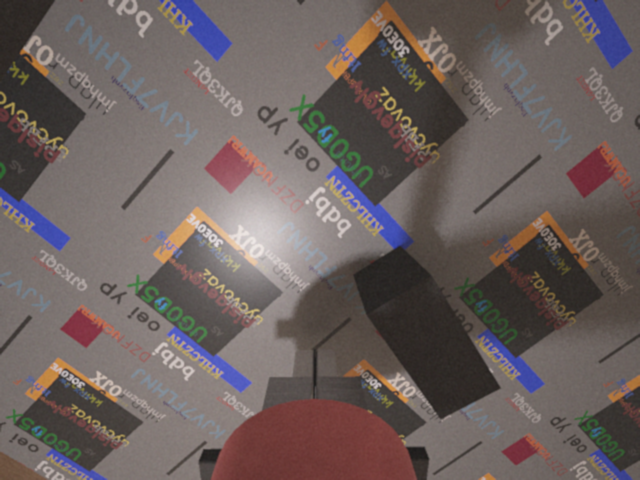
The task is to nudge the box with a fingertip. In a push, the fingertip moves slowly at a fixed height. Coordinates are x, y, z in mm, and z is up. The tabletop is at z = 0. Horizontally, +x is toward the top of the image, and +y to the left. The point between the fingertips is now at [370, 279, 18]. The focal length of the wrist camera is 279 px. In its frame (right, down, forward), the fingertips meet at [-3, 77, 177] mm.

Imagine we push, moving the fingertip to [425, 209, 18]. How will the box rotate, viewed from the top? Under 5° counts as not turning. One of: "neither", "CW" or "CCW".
CW

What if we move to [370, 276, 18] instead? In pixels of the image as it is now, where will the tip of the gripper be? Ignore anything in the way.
[319, 360]
